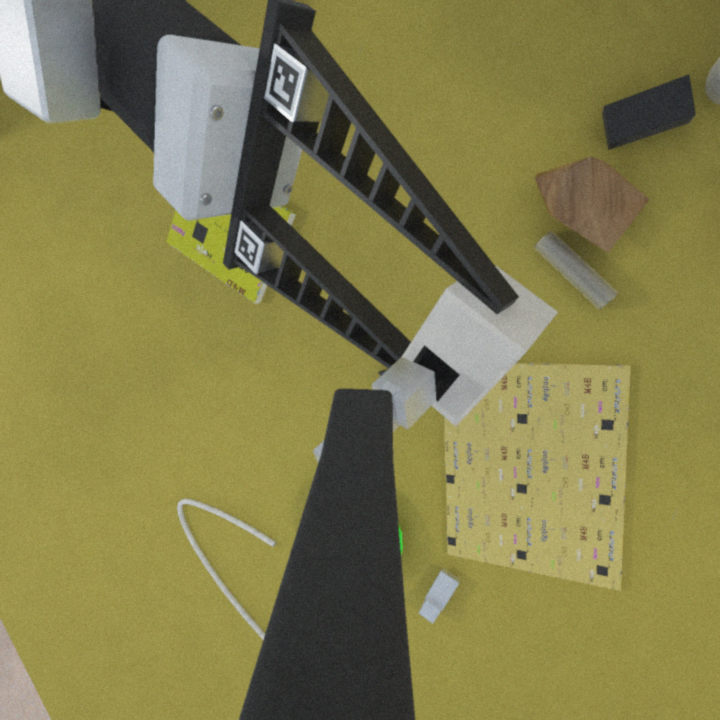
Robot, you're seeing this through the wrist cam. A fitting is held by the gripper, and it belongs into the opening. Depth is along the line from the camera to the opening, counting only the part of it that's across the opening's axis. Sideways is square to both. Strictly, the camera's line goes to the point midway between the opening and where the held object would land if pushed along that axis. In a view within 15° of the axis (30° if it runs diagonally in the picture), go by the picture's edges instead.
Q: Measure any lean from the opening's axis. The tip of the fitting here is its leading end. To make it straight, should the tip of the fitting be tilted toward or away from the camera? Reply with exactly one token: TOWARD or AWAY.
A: AWAY
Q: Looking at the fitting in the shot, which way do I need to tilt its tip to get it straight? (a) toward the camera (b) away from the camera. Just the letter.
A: b
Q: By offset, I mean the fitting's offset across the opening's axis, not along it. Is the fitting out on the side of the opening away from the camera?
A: Yes
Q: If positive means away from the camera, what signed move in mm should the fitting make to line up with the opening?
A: -2.5 mm
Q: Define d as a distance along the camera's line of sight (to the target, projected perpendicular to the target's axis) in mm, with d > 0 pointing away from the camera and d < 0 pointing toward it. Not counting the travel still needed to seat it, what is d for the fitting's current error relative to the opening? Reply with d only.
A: 2.5
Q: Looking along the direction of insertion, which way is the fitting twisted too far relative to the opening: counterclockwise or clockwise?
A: counterclockwise
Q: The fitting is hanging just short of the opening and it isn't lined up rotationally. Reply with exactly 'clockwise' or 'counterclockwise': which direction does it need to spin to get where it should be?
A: clockwise
